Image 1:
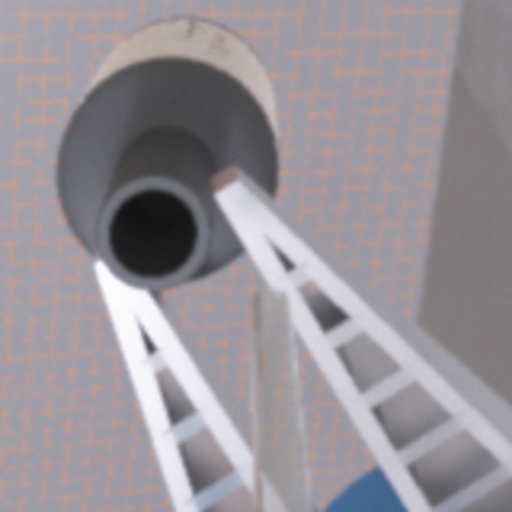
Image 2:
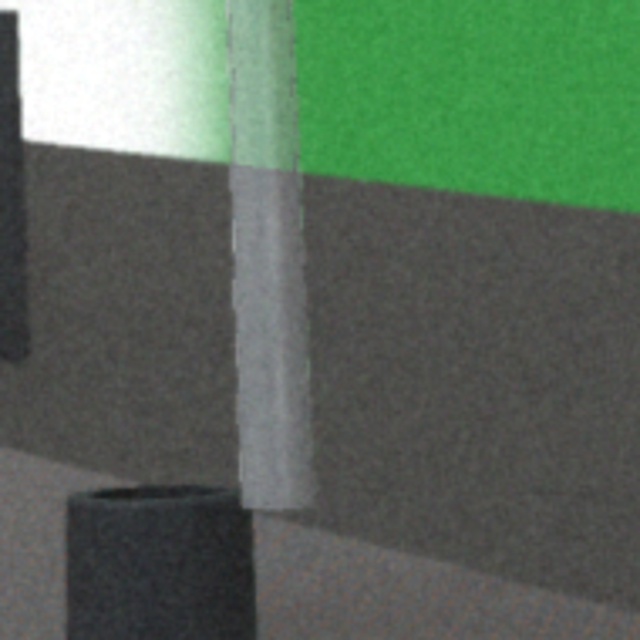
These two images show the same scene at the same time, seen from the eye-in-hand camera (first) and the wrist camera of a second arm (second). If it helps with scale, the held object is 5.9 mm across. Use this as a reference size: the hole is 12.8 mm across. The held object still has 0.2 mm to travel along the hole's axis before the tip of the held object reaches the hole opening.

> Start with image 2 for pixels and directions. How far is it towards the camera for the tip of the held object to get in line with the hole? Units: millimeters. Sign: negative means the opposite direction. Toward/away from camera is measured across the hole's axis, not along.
-17
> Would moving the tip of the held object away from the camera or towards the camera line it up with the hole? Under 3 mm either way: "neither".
Away
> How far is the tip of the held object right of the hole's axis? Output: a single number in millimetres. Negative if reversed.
10
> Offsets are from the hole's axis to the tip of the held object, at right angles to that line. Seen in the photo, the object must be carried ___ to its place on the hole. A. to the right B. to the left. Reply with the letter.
B
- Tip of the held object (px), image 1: (270, 307)
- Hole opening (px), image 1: (153, 233)
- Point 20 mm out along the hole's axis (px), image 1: (141, 280)
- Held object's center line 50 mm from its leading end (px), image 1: (280, 470)
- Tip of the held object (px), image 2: (278, 505)
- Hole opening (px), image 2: (158, 492)
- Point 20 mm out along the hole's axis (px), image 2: (153, 262)
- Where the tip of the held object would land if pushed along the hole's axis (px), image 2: (278, 508)
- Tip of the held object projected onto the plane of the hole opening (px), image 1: (270, 307)
